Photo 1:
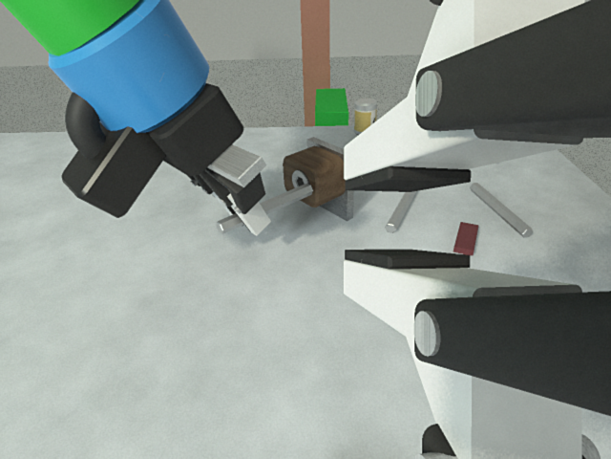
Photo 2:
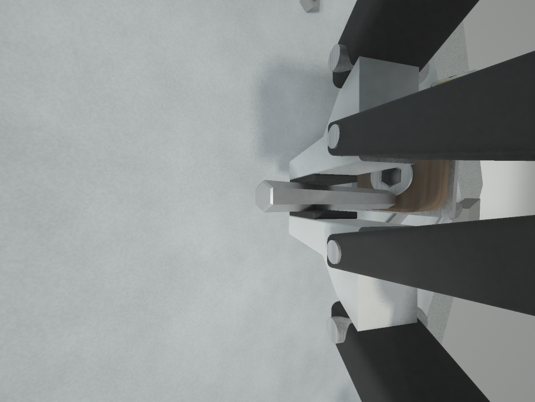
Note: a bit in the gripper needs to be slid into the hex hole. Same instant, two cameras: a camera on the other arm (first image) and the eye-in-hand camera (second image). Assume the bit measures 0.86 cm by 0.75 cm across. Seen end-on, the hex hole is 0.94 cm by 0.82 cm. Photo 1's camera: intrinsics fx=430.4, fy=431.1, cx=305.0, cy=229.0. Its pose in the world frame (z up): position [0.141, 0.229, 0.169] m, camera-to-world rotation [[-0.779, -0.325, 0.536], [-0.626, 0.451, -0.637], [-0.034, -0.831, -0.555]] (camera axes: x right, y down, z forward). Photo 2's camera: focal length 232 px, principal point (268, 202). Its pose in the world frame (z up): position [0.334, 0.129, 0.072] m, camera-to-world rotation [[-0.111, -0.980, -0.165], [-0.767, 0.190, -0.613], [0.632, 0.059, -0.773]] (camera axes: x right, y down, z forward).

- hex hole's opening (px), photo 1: (300, 183)
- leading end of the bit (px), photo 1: (309, 188)
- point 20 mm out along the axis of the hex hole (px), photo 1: (277, 192)
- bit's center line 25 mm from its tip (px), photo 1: (281, 200)
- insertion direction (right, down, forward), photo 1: [0.76, -0.38, 0.52]
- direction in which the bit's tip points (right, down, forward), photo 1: [0.76, -0.38, 0.52]
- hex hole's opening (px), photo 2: (389, 175)
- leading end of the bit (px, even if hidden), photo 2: (387, 199)
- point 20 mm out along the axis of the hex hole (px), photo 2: (368, 172)
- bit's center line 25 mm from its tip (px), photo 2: (359, 198)
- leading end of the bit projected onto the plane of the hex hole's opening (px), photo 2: (387, 199)
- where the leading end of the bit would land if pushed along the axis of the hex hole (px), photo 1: (309, 188)
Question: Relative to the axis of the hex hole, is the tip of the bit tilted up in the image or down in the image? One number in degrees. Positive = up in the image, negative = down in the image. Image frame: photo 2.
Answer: 0.0
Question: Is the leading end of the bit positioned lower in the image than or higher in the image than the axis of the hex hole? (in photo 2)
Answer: lower
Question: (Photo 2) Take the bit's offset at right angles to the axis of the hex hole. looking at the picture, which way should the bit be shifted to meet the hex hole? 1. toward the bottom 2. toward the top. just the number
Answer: 2
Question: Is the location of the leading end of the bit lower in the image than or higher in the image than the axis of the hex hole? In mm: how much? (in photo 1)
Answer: 6.4 mm lower
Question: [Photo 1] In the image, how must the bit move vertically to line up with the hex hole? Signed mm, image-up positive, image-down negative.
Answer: +6.4 mm
